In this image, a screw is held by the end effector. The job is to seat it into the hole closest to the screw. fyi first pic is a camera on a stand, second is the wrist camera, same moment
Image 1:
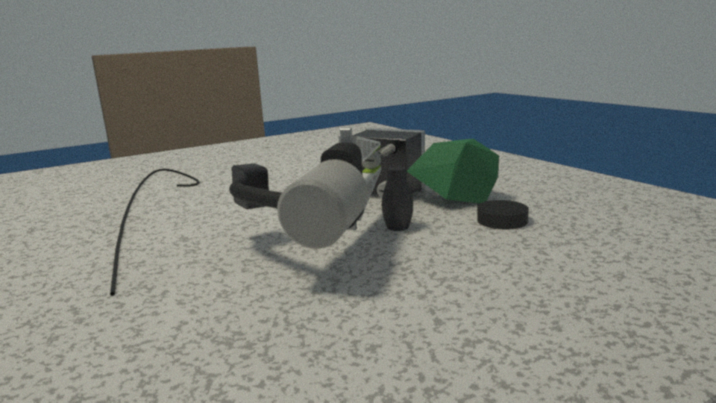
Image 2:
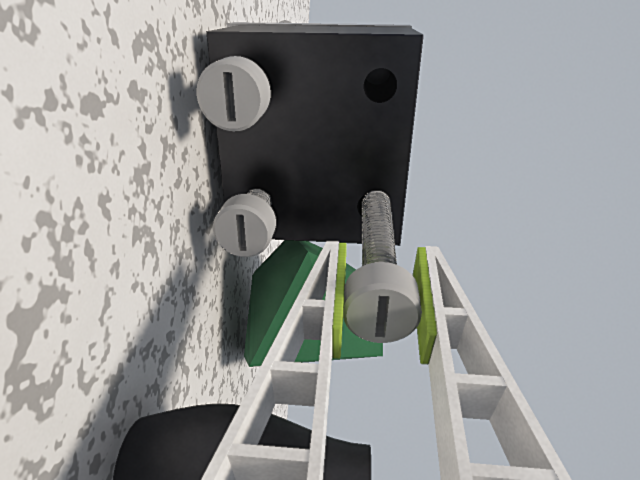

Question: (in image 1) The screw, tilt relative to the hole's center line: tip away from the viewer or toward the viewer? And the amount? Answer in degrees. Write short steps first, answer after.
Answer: If it were straight, the screw would be seen about 28° from end-on
It's seen about 25° from end-on
Its back end leans 28 - 25 = 3° toward the viewer, so its tip points away from the viewer
Final answer: Away, 3 degrees
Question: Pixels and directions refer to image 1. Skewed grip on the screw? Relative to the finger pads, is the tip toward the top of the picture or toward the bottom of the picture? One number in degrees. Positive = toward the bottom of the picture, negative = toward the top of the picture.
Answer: 0
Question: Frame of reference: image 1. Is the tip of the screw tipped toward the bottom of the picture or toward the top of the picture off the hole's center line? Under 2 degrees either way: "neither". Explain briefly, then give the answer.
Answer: Tip at [391, 148]
50 mm back along its center line: [373, 158]
If it were straight, that would be at [370, 157]
The difference has a component of 1.2 px toward the bottom of the picture
At about 0.97 px/mm, that's 1.2 / 0.97 = 1.2 mm
Its back end leans asin(1.2 / 50) = 1° that way, so its tip points toward the top of the picture
Final answer: neither
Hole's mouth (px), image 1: [393, 149]
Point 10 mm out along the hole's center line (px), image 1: [389, 151]
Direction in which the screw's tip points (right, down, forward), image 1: [0.43, -0.29, 0.85]
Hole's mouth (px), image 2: [371, 206]
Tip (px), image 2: [376, 202]
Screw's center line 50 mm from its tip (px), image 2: [380, 289]
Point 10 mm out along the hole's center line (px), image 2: [372, 218]
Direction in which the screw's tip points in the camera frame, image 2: [0.09, -0.52, 0.85]
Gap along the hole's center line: 0.4 mm
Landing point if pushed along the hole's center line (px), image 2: [376, 202]
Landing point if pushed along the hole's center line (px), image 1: [391, 148]
